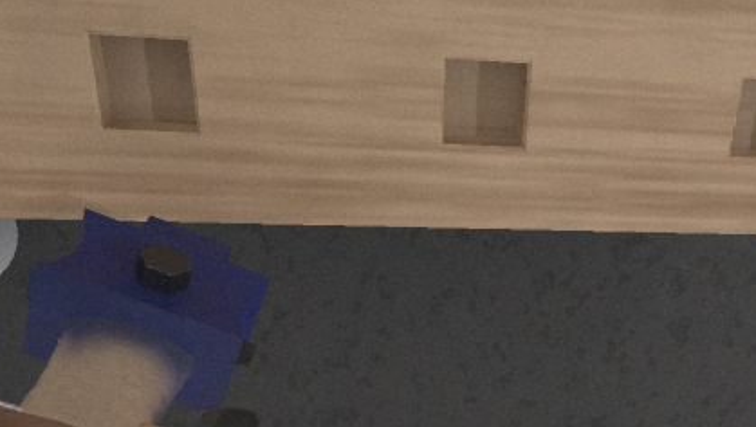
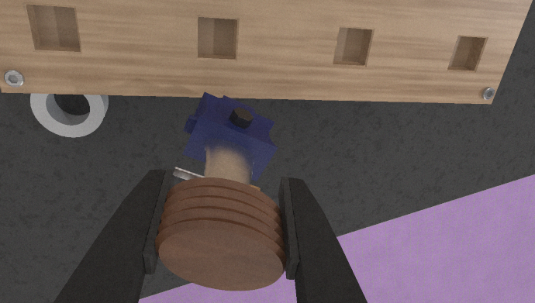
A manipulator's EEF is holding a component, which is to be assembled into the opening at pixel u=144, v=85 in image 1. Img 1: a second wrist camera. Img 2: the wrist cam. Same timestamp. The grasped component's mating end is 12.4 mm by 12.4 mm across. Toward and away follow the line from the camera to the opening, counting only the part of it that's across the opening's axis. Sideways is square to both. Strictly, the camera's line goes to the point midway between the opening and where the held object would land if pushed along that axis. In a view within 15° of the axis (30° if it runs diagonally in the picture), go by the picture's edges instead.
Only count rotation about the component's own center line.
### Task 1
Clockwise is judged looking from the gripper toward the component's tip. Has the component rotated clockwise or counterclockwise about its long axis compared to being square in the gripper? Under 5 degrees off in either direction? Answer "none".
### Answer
Clockwise

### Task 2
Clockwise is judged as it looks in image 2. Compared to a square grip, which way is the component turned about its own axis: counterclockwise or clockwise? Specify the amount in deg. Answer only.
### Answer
Clockwise, 21 degrees
